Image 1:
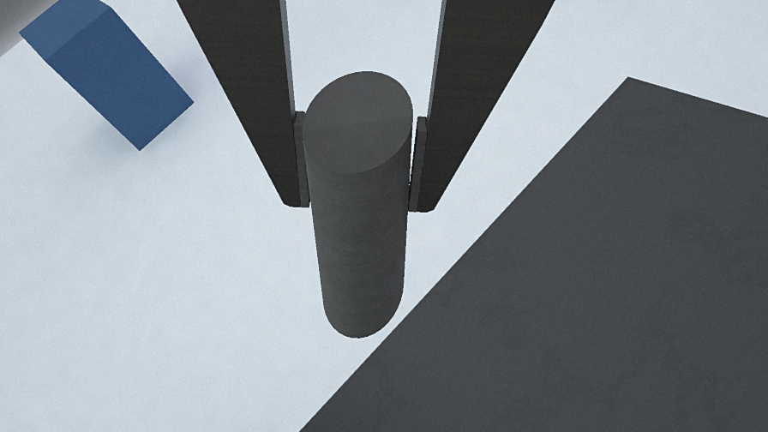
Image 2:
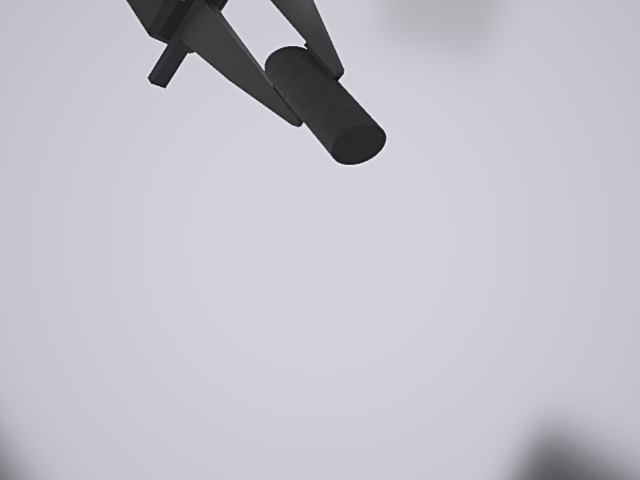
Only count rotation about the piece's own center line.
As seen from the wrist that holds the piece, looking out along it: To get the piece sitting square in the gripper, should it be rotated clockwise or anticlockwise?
anticlockwise
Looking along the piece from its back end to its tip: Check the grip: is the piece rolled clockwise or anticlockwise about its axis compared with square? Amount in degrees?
8° clockwise
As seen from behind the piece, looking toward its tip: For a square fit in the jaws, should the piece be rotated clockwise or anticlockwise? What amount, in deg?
8° anticlockwise
